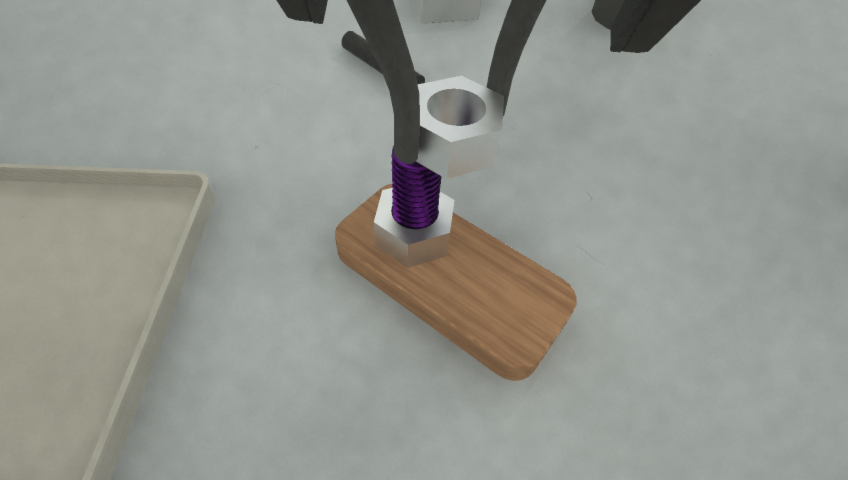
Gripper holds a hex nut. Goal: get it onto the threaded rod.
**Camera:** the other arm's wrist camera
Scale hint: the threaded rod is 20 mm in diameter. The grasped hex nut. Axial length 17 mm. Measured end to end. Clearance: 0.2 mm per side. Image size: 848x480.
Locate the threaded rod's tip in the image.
(418, 150)
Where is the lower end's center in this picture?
(452, 144)
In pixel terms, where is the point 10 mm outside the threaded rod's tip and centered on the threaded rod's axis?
(419, 128)
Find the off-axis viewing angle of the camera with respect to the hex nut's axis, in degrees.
49°
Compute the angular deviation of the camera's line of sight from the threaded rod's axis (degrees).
48°
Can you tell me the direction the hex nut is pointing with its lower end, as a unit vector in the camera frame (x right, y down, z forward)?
[-0.04, 0.60, 0.80]
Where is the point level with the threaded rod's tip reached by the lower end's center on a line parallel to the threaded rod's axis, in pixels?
(451, 147)
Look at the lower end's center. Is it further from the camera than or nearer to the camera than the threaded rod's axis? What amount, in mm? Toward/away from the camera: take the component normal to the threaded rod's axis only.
Further, 3 mm
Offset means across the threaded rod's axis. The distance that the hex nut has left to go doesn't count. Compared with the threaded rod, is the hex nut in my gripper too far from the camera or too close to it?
It's too far from the camera.
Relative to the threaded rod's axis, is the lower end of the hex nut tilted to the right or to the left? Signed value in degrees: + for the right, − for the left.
0
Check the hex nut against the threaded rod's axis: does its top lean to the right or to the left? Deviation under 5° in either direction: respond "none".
none
